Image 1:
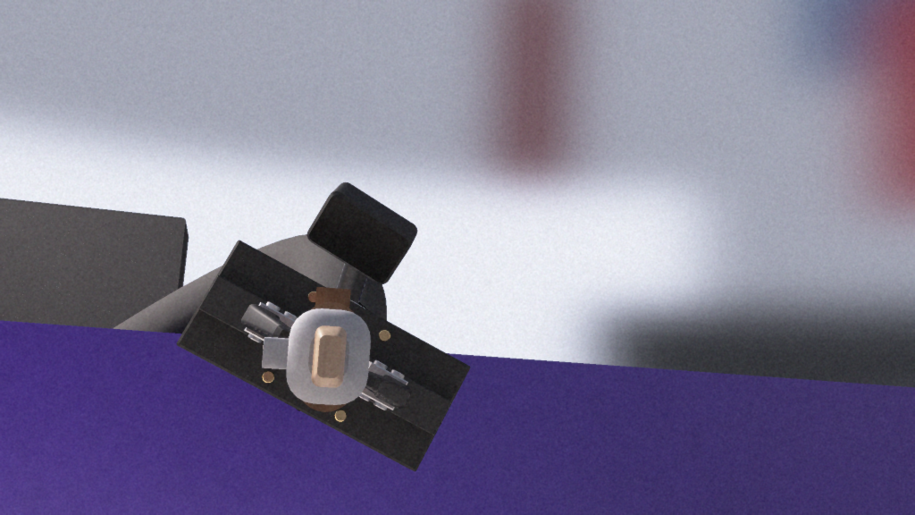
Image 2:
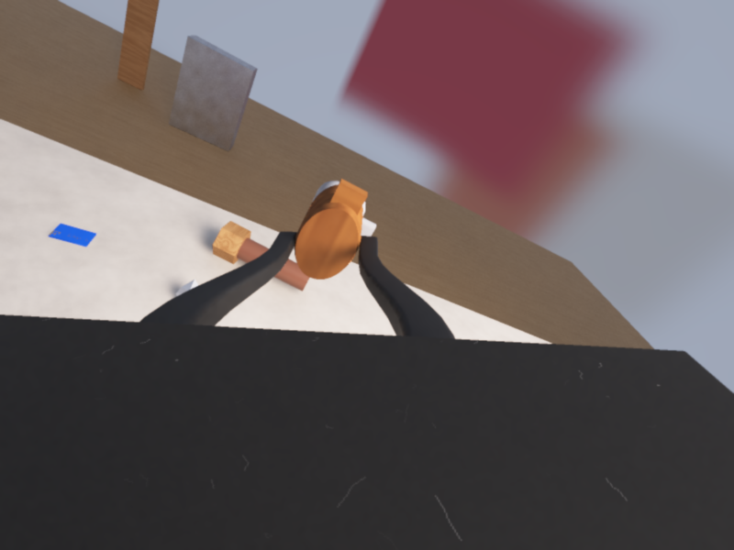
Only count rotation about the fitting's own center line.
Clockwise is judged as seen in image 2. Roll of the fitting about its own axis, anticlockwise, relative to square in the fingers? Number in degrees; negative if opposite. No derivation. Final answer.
-25
